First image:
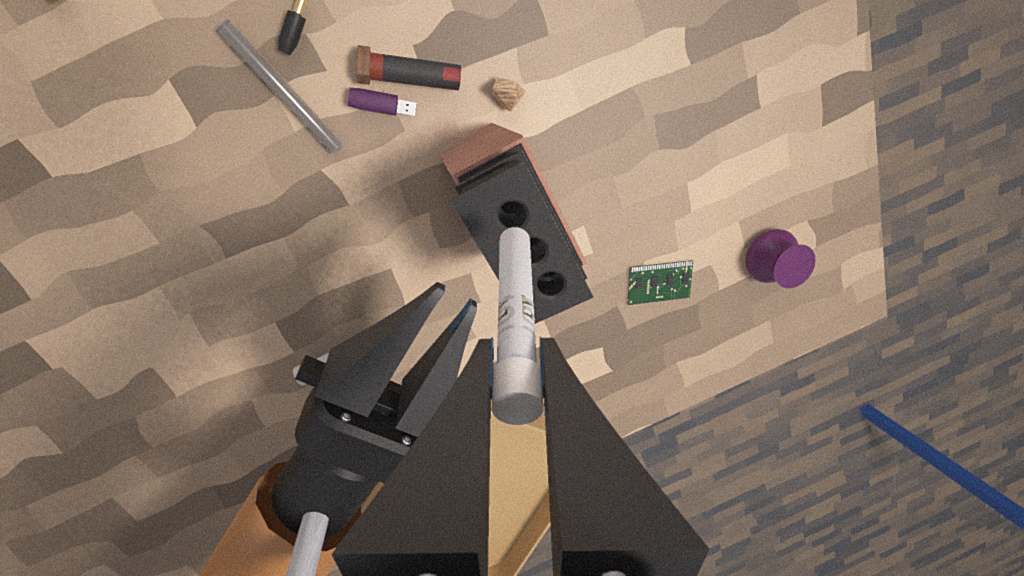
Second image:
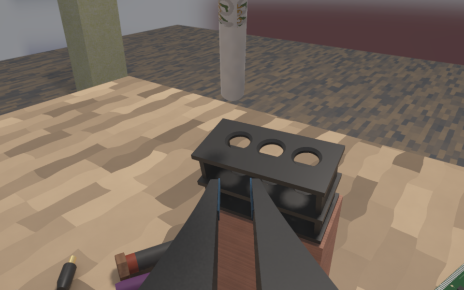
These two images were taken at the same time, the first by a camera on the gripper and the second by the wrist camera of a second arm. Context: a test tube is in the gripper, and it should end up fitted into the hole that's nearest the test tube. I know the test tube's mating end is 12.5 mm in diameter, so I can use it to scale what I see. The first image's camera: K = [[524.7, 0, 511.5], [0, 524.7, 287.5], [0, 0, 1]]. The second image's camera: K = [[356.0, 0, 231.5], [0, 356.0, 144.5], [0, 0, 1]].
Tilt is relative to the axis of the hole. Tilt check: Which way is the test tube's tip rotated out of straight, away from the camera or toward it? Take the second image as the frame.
The tip is rotated 10° away from the camera.

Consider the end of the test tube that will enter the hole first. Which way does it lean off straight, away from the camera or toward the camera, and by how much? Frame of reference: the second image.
Away from the camera, 10°

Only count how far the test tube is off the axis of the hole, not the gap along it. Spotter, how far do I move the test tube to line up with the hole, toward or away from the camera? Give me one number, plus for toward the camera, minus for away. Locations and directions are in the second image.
+1 mm

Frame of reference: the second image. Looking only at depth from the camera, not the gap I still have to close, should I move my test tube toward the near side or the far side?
Toward the near side.

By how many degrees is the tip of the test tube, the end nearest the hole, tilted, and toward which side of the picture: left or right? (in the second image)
6° to the left
